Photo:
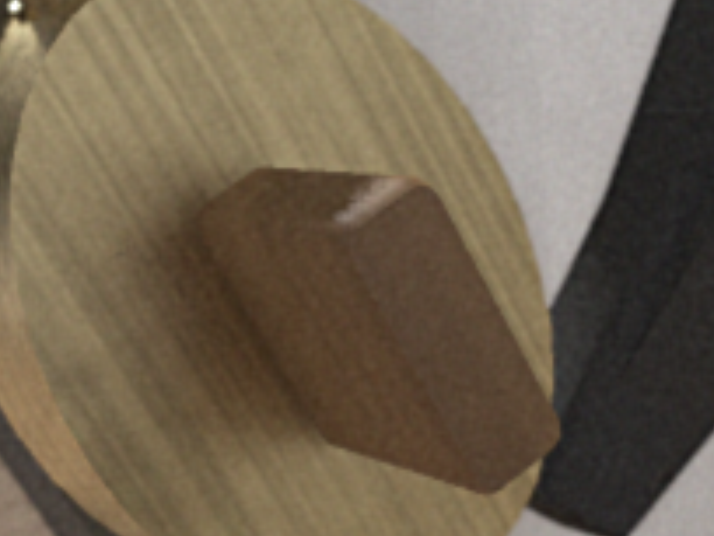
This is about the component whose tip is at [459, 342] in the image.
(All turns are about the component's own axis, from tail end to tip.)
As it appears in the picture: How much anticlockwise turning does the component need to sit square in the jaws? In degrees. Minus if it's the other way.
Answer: 29

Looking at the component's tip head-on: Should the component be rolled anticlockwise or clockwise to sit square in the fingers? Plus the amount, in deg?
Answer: Anticlockwise, 29°
